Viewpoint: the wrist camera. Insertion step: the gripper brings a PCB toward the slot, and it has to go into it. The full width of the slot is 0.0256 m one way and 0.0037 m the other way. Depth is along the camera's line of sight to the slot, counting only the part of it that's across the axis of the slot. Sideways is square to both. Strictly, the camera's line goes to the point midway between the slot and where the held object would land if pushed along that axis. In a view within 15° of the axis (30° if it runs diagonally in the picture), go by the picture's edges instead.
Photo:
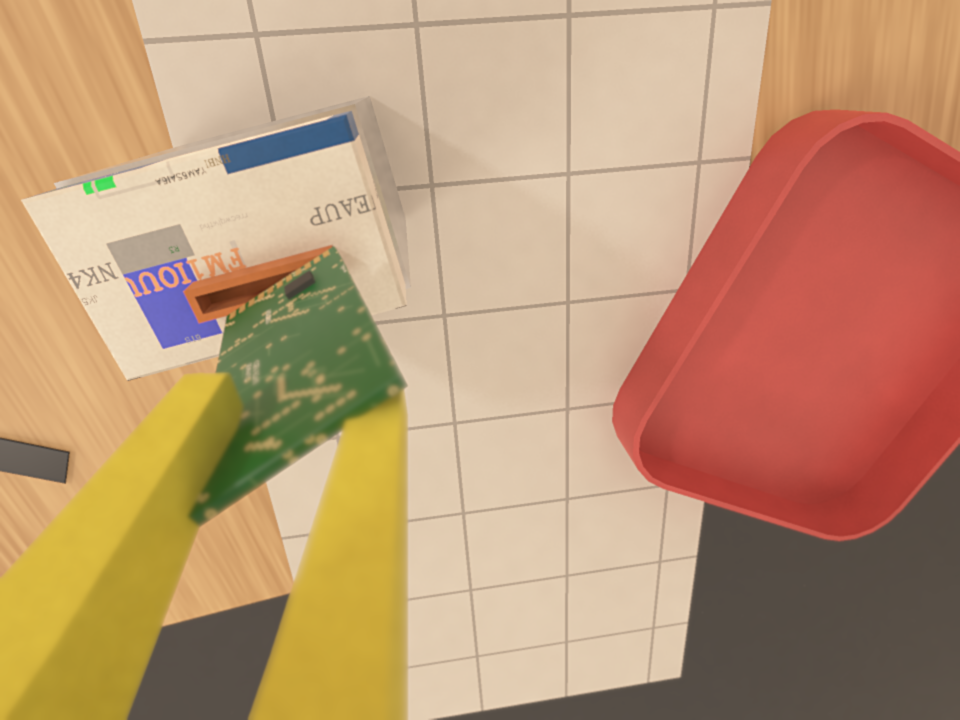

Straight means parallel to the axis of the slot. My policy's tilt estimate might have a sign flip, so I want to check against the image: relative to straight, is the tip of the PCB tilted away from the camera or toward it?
The tip is tilted away from the camera.
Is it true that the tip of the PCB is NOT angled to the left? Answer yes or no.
no
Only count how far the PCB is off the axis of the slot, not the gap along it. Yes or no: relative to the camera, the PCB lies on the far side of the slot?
No
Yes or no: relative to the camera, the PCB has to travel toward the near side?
No
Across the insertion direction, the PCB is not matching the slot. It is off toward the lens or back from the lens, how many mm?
Toward the lens, 4.5 mm.
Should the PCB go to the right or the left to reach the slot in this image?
The left
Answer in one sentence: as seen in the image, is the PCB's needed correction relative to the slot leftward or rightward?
Its needed correction is leftward.
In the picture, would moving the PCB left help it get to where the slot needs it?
Yes
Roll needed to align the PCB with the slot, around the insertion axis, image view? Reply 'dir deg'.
cw 16
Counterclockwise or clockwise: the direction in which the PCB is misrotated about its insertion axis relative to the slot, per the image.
counterclockwise
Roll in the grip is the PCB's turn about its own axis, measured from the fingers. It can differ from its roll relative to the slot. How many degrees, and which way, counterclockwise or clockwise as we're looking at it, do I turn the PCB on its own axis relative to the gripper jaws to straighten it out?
29 degrees clockwise
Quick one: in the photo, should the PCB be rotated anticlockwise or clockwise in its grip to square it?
It should be rotated clockwise in its grip.
